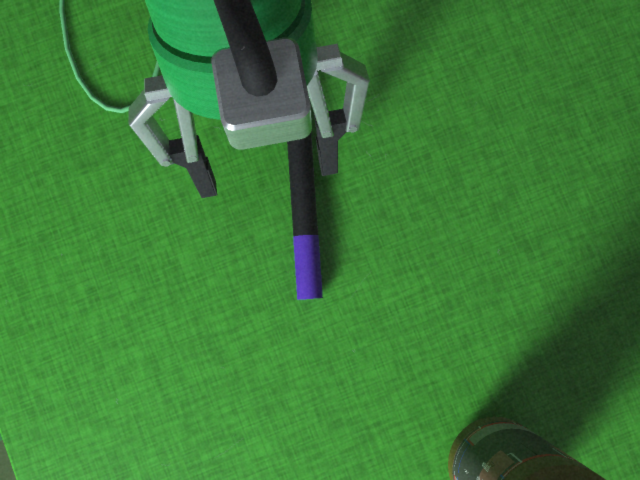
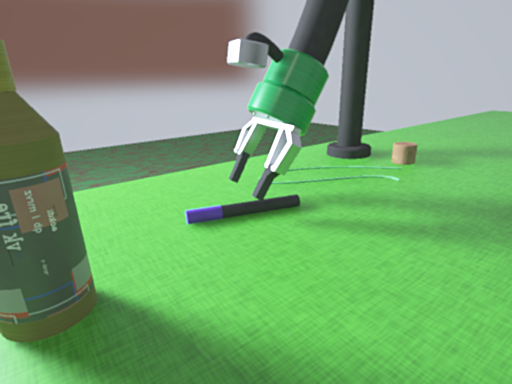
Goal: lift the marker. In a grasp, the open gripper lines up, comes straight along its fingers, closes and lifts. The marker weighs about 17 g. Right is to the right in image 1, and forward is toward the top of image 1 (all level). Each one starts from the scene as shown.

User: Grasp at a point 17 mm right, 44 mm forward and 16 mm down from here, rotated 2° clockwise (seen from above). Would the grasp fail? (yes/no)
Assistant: no

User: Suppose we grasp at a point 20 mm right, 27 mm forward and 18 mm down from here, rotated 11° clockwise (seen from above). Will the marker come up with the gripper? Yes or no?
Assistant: Yes

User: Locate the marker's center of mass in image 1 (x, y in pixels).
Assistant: (302, 190)

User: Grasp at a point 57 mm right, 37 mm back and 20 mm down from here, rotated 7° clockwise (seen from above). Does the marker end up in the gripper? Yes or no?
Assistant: No

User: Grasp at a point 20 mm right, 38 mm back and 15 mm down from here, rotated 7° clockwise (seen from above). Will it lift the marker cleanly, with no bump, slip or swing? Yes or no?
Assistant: Yes

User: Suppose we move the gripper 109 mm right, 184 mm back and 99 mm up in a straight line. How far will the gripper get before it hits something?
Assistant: About 198 mm

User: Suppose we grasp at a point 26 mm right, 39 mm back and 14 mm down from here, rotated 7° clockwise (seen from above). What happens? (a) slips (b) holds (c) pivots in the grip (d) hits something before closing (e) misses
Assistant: b

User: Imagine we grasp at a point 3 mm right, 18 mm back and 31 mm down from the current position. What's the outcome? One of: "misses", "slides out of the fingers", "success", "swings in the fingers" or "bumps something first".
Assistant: bumps something first

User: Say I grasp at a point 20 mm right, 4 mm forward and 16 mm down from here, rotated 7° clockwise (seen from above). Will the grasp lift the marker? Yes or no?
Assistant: Yes

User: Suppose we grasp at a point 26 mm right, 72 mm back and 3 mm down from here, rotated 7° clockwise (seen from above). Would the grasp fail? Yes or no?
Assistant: Yes

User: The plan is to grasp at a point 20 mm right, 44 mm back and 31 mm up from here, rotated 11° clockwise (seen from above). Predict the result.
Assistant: The fingers miss it, and close on air.

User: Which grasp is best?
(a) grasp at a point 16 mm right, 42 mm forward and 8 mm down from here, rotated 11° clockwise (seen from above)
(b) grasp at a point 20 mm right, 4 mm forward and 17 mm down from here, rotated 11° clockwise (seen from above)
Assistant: (b)

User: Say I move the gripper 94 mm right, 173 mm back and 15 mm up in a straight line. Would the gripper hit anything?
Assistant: Yes
